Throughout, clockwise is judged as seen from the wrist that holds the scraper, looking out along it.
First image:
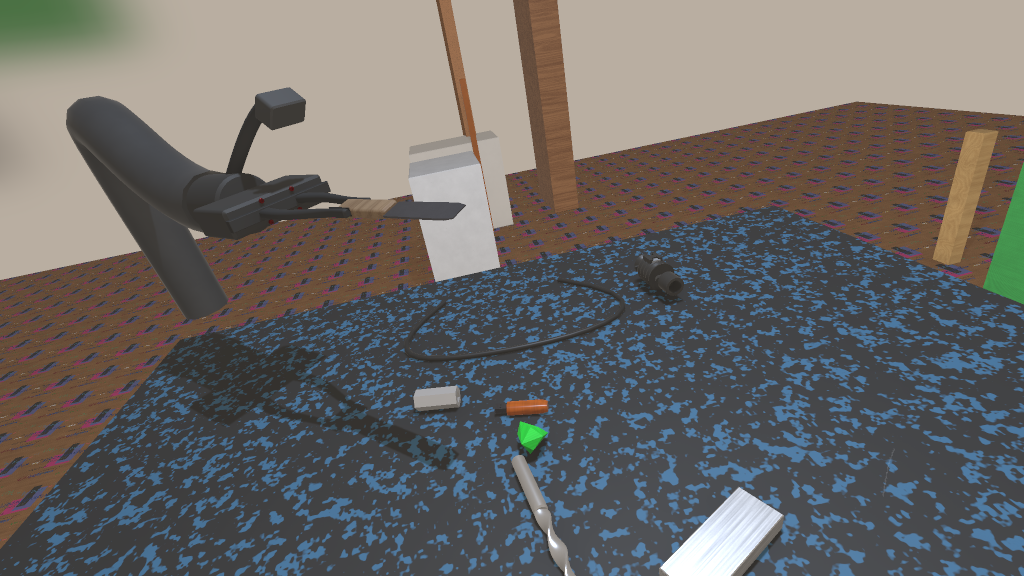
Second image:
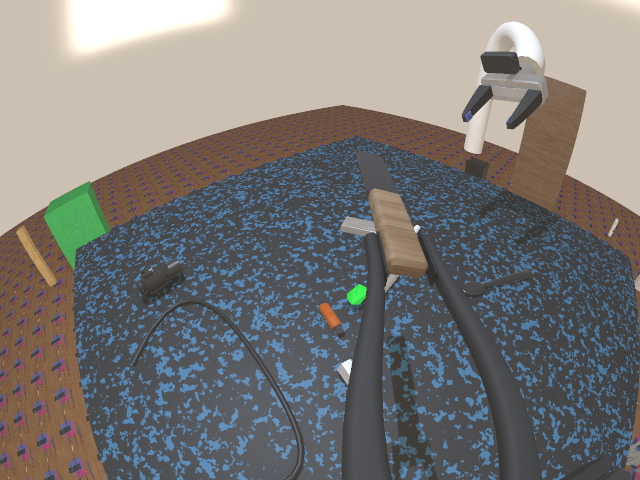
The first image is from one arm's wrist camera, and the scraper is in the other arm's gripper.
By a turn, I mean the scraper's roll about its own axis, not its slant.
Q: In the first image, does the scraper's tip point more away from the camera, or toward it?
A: toward
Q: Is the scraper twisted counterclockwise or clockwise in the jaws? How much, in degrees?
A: clockwise, 12 degrees
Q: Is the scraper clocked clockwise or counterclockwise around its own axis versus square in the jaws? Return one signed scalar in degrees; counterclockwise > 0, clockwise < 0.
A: -12
